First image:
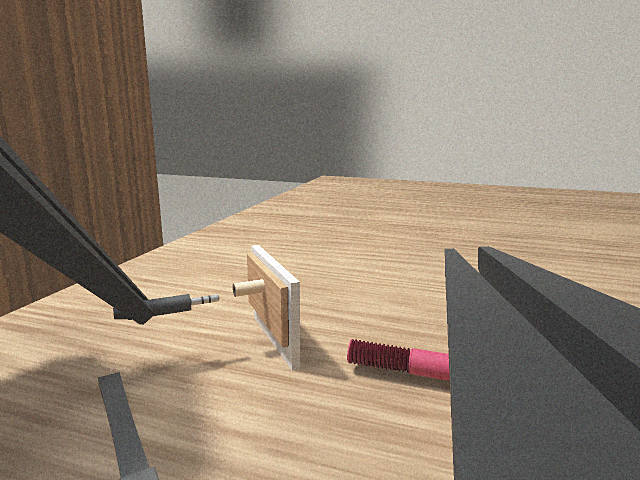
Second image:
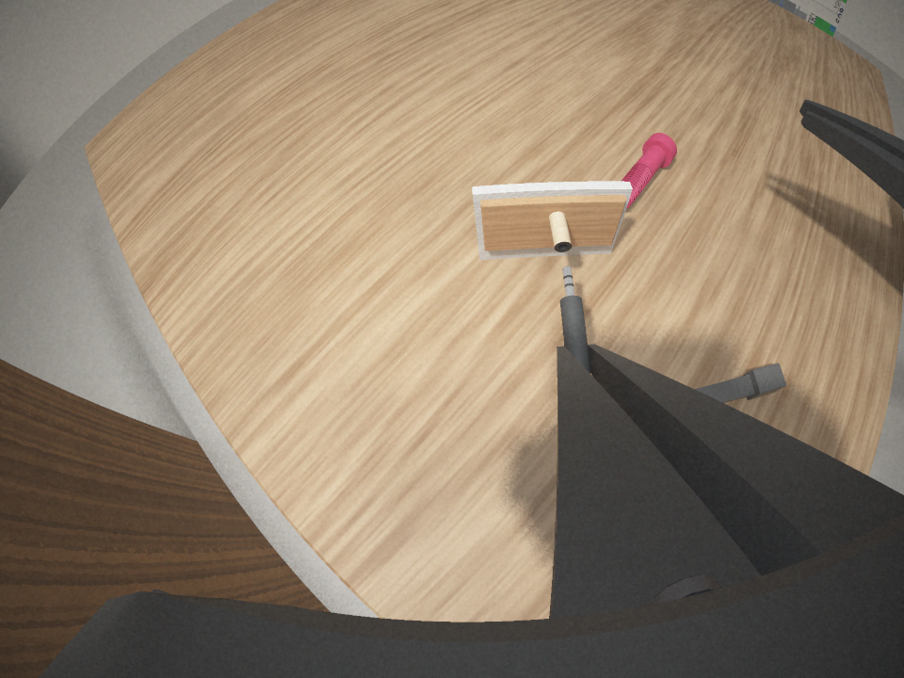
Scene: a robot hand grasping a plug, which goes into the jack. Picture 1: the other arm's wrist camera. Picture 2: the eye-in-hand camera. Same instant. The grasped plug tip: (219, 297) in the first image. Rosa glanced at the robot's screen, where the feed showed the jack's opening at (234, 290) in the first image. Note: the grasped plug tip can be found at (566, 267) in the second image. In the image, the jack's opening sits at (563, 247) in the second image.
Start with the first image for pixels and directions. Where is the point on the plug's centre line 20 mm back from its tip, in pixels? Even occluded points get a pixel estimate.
(177, 304)

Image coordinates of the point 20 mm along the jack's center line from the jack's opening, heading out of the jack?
(193, 296)

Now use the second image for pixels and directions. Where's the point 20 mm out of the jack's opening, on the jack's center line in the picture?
(571, 292)

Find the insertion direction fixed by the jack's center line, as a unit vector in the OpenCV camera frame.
[-0.01, -0.91, 0.40]

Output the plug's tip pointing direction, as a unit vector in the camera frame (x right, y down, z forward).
[0.02, -0.92, 0.39]

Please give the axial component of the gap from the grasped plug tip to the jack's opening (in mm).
7.9 mm

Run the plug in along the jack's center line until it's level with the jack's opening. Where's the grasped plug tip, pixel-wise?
(563, 250)

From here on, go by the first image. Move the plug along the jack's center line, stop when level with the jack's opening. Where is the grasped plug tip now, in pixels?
(234, 295)

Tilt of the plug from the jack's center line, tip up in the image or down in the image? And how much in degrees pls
down, 0.5°

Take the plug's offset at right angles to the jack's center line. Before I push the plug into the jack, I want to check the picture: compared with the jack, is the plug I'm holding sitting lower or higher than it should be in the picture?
lower

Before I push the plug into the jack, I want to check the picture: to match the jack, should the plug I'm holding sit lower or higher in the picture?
higher

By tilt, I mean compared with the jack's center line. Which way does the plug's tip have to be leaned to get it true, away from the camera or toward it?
Away

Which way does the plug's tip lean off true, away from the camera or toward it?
Toward

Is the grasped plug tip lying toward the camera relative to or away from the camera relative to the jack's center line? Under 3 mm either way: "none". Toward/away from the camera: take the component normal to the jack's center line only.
none

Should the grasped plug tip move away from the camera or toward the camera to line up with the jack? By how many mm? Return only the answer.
toward, 0.6 mm
